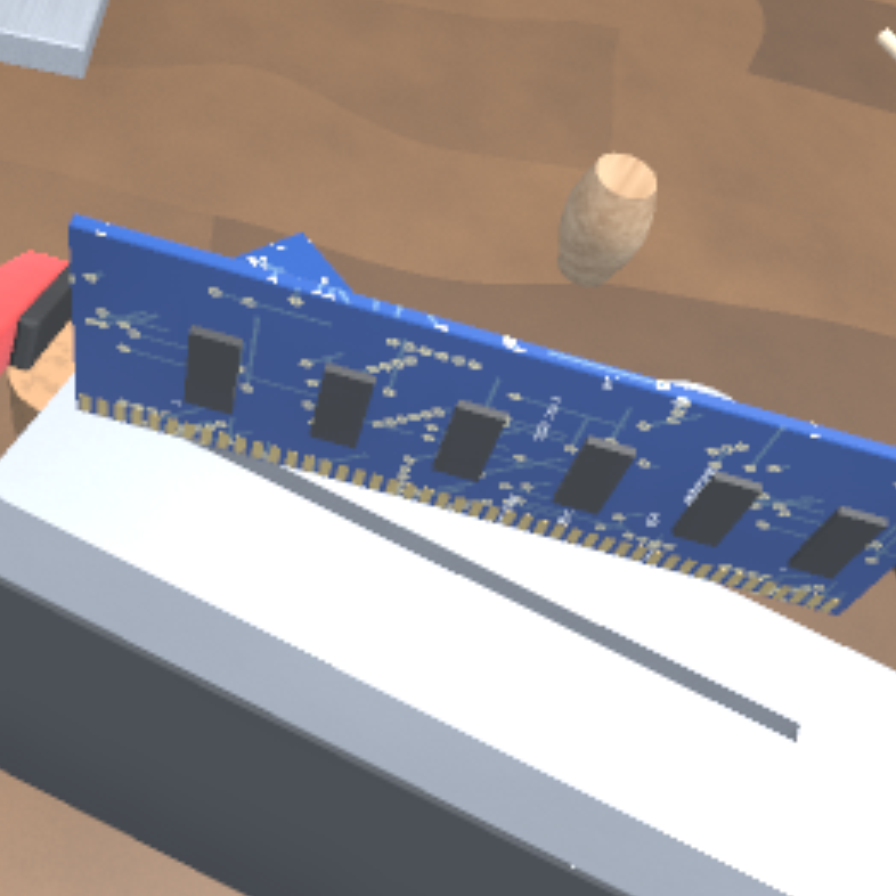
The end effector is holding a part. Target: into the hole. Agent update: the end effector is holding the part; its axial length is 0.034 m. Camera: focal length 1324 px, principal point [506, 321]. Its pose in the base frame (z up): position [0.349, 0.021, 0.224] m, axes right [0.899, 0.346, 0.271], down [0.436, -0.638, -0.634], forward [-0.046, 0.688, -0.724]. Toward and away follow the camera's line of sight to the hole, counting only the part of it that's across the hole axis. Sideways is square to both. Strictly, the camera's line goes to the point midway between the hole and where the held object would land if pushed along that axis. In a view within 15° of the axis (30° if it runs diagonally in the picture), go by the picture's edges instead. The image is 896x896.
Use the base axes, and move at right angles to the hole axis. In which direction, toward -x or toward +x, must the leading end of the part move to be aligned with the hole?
+x
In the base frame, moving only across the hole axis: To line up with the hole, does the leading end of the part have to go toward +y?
yes
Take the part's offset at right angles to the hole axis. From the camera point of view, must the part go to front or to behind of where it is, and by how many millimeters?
To behind, 1.5 mm
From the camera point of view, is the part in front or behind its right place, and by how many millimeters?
In front, 1.5 mm
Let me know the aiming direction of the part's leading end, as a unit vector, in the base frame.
[0.00, 0.11, -0.99]
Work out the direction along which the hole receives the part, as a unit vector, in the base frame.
[0.00, 0.00, -1.00]
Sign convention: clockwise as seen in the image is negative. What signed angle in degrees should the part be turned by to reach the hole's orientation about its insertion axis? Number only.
-13
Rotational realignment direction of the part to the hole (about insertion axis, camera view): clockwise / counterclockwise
clockwise
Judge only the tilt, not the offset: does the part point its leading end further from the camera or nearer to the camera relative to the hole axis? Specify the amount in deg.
further, 6 degrees
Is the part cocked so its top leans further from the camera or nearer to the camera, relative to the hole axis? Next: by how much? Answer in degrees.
nearer, 6 degrees
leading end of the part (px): [468, 510]
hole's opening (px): [458, 564]
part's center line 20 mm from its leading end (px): [508, 426]
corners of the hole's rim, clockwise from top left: [142, 397], [791, 719], [786, 738], [130, 412]
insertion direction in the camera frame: [-0.27, 0.63, 0.72]
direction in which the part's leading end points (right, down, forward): [-0.24, 0.56, 0.79]
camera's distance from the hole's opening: 17.0 cm
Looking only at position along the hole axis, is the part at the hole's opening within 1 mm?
no
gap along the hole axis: 13.4 mm
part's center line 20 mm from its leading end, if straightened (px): [515, 411]
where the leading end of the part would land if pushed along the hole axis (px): [441, 567]
